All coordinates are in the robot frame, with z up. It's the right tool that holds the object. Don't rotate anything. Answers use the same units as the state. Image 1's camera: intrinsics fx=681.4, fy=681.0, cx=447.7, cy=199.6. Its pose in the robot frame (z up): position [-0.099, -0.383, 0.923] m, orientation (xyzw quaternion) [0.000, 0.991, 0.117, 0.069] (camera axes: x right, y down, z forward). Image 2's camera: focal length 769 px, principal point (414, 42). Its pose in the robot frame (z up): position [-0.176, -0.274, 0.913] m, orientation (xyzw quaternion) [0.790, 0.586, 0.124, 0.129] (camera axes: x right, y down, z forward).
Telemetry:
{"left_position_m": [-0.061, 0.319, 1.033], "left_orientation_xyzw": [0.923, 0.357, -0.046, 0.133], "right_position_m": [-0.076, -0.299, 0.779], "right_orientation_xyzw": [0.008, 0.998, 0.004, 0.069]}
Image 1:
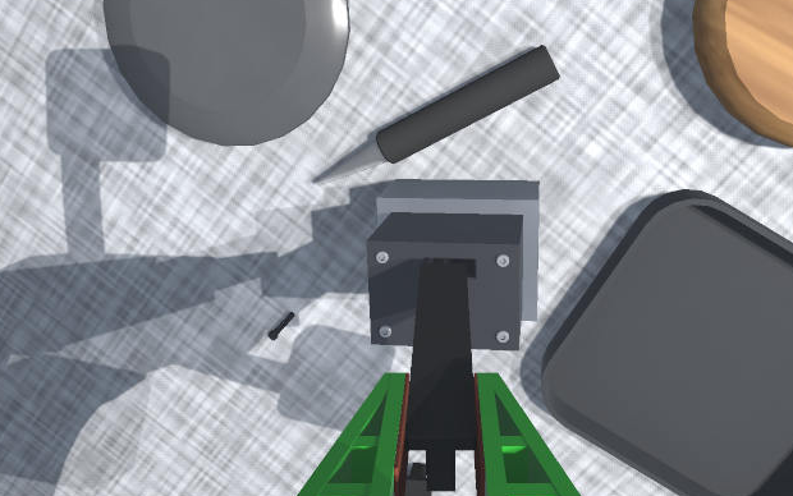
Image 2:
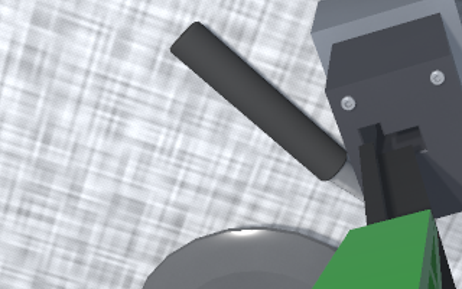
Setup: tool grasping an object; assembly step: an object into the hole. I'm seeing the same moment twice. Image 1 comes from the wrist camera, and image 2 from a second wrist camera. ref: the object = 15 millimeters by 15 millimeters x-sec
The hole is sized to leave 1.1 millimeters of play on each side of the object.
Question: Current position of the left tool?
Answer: [-0.061, 0.319, 1.033]
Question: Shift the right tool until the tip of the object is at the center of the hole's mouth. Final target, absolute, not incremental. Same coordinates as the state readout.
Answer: [-0.077, -0.297, 0.774]
